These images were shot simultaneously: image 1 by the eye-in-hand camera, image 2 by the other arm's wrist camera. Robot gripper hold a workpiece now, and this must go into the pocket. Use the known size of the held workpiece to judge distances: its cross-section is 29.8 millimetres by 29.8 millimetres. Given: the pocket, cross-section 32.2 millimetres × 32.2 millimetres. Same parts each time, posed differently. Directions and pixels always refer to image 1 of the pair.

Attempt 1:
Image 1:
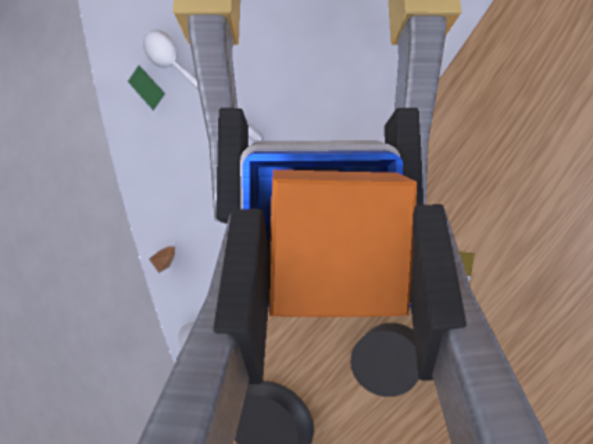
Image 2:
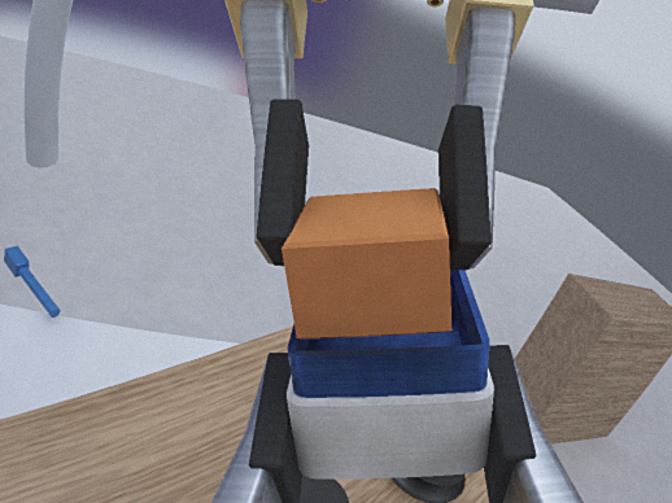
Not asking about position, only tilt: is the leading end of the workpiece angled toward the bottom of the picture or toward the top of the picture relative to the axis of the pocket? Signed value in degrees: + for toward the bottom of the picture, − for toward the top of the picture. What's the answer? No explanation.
0

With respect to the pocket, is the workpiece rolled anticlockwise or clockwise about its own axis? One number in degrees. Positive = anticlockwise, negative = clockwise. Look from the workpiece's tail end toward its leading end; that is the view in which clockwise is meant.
-2

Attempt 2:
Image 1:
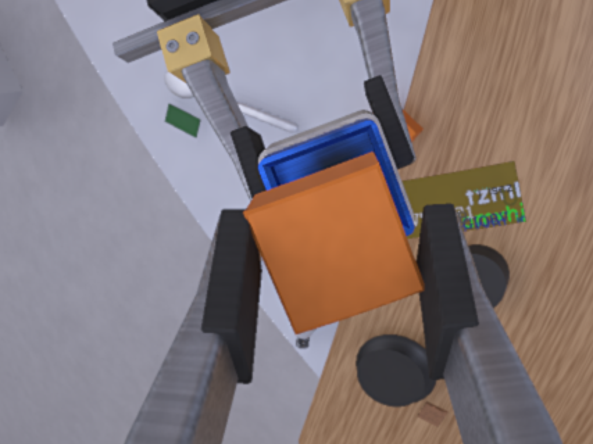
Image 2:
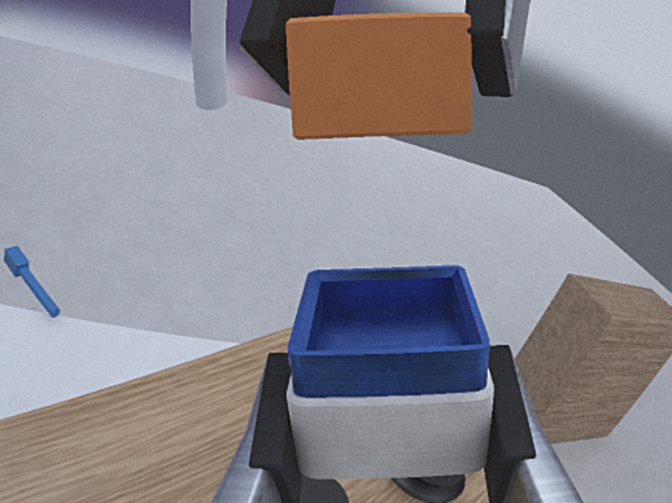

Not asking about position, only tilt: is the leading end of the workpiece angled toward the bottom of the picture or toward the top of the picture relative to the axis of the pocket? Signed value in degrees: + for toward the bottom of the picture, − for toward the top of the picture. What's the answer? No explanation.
0

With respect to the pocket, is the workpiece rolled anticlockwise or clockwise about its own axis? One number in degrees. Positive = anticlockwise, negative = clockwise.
0

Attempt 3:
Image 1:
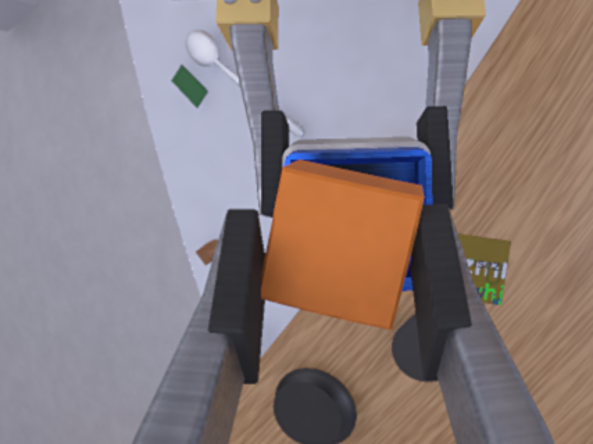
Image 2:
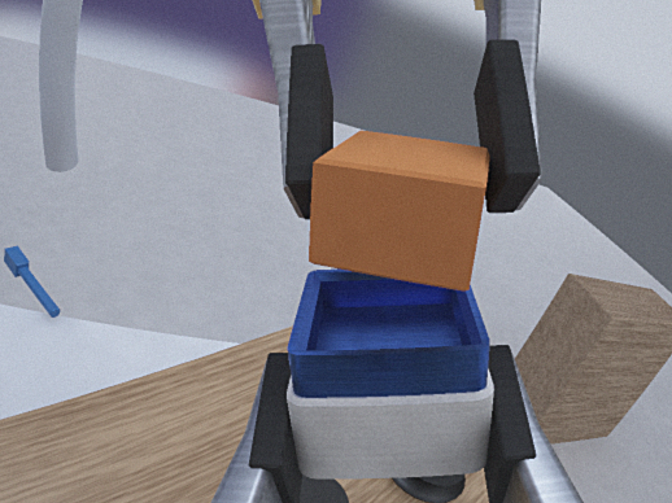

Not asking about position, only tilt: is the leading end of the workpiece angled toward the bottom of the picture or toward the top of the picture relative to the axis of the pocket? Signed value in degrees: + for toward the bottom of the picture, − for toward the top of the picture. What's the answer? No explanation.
+1

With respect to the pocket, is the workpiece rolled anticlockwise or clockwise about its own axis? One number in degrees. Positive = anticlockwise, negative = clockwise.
-13

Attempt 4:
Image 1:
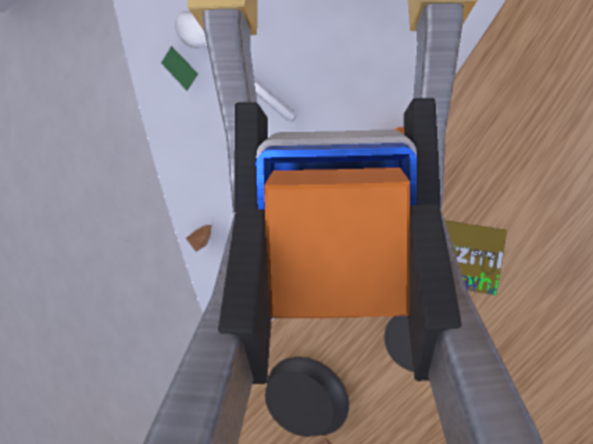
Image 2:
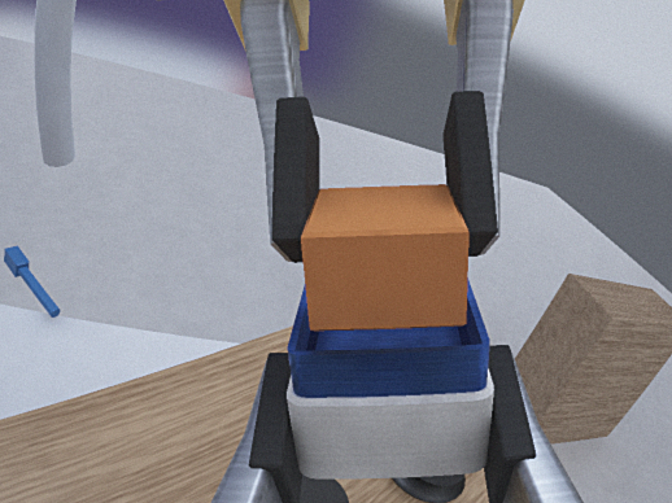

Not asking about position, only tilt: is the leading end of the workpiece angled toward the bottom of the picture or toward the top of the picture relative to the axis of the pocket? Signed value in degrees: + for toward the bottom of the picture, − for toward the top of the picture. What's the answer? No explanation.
0

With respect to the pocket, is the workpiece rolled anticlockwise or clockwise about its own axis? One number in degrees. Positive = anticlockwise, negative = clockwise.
0

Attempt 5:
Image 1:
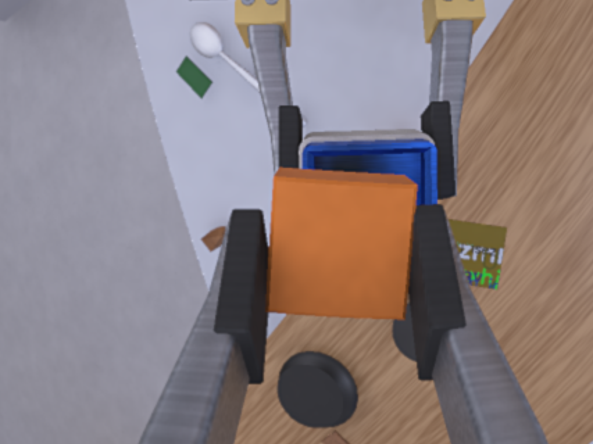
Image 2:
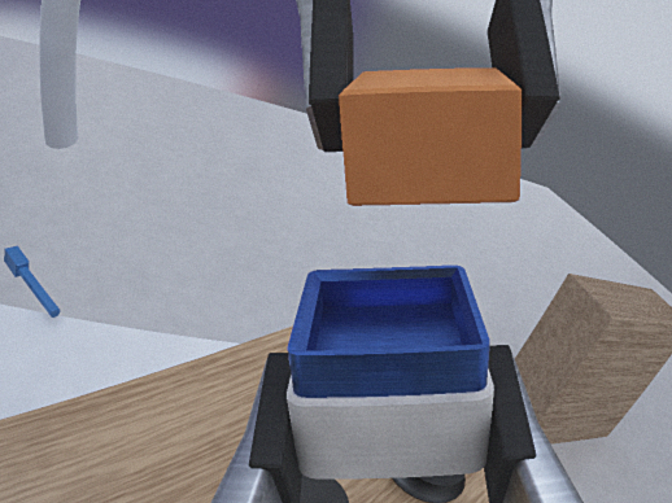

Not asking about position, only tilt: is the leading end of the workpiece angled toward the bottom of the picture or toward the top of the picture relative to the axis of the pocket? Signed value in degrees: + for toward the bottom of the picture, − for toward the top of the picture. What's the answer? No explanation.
+2

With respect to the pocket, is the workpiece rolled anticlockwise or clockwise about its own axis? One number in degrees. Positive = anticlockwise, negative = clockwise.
-5

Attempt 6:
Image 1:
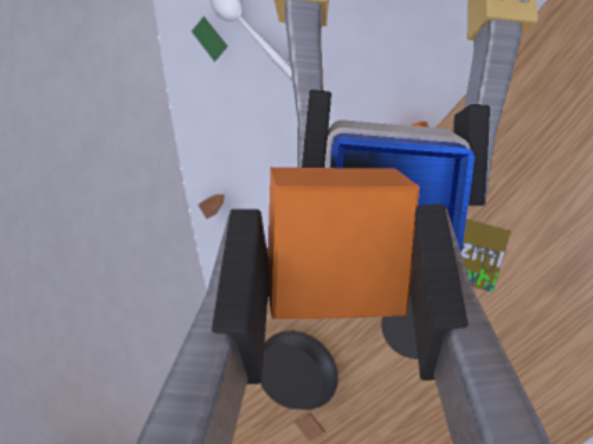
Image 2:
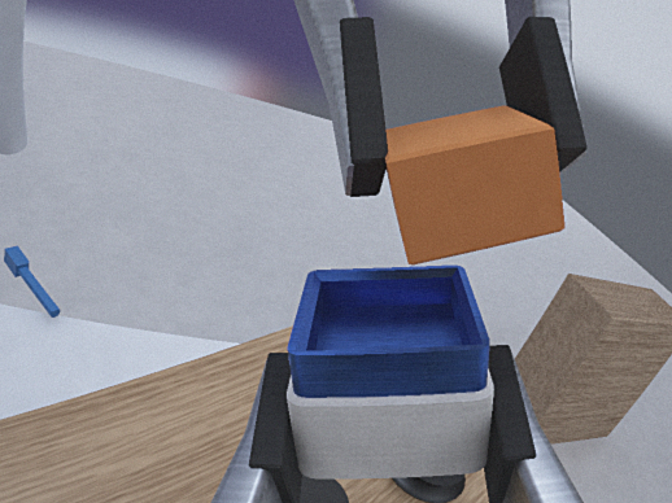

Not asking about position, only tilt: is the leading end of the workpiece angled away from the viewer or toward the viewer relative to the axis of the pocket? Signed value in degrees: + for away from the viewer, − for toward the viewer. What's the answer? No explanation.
-3

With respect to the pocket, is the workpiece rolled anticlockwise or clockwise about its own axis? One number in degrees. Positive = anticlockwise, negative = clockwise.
+3
